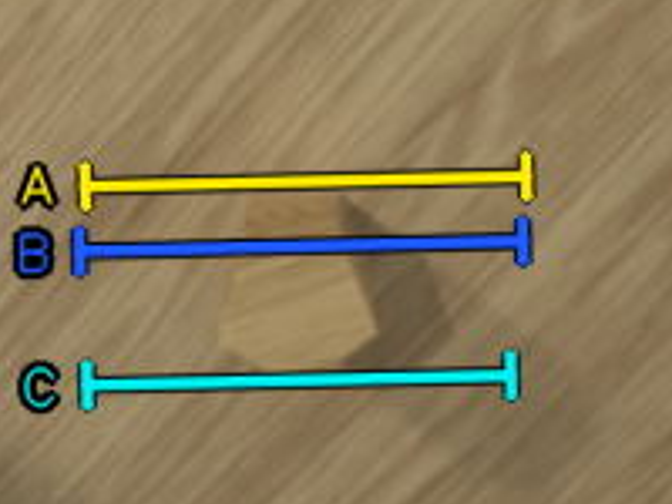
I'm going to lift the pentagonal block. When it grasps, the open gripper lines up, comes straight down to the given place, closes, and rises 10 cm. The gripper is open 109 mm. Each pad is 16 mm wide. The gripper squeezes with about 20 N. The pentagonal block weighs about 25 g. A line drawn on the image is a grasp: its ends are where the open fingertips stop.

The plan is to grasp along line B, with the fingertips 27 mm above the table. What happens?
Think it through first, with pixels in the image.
Open fingertips: (79, 251) and (523, 241)
Way in: clear.
The fingers overlap it by 17 mm from their tips.
Width at the pads: 31 mm
Once gripped, the pads press on it about 20° from head-on.
Weight: about 25 g
Center of mass: (295, 279), 11 mm horizontally from the middle of where it's gripped
The pads can hold that.
Answer: It's held firmly, and lifts cleanly.
